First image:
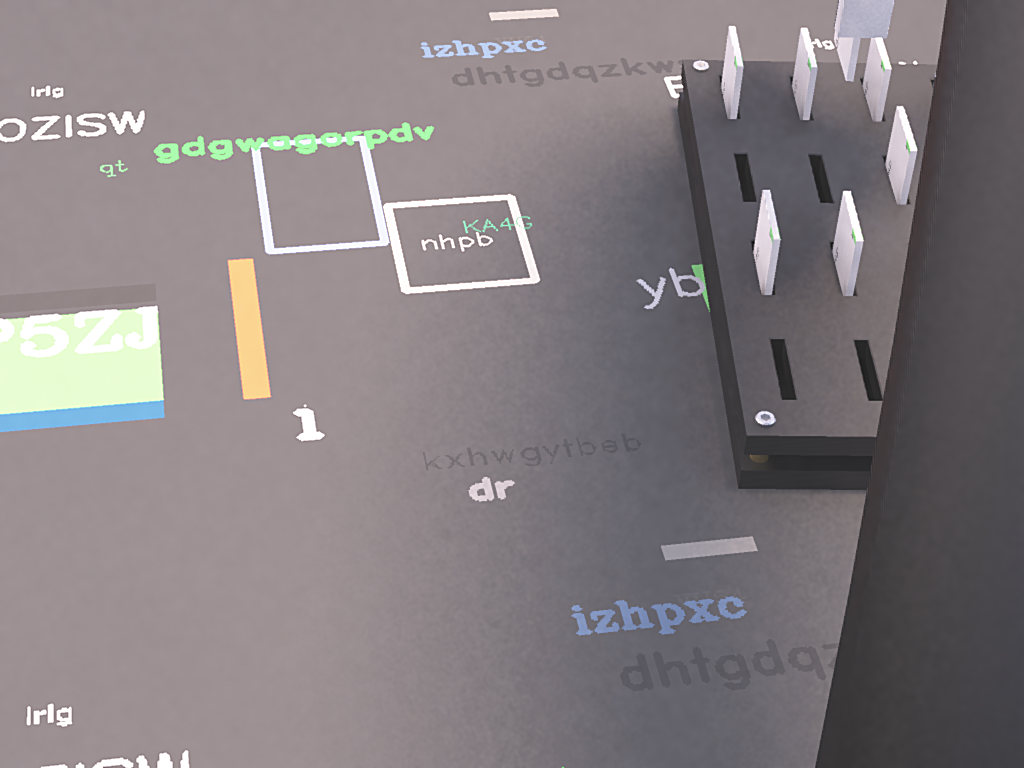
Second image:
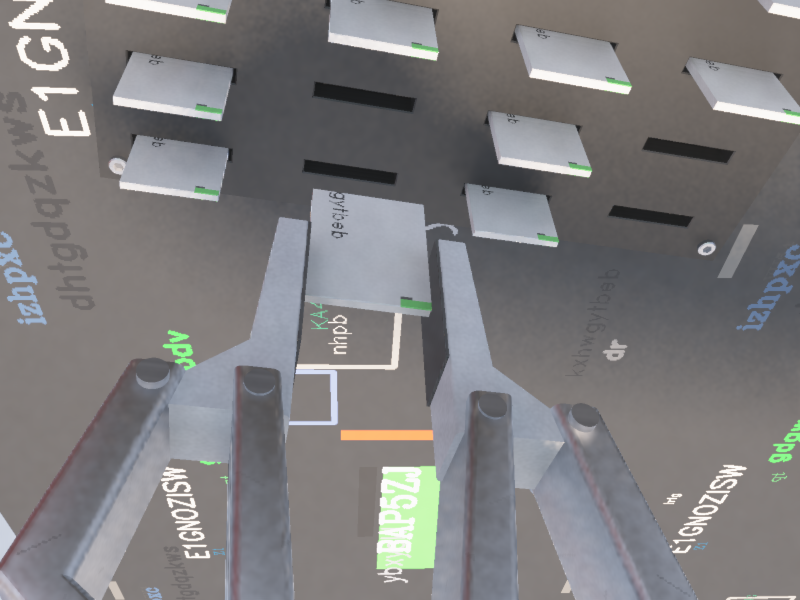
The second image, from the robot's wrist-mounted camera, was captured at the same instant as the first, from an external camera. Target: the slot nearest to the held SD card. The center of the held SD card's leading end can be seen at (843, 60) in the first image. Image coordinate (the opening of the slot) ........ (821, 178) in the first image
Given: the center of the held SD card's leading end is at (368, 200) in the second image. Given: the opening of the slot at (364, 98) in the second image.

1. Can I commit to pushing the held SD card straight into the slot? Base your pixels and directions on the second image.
Yes. It's lined up and straight, so slide it straight in.
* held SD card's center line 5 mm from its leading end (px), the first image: (845, 45)
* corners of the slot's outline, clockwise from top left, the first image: (808, 154), (821, 154), (833, 202), (820, 202)
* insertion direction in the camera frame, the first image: [-0.04, 0.75, 0.66]
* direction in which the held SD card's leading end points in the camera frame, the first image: [-0.04, 0.76, 0.65]
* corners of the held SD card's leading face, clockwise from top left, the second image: (313, 188), (423, 204), (421, 211), (312, 195)
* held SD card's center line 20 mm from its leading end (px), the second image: (367, 262)
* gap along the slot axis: 43 mm
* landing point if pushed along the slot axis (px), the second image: (366, 96)
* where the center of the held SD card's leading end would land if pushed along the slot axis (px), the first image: (822, 178)
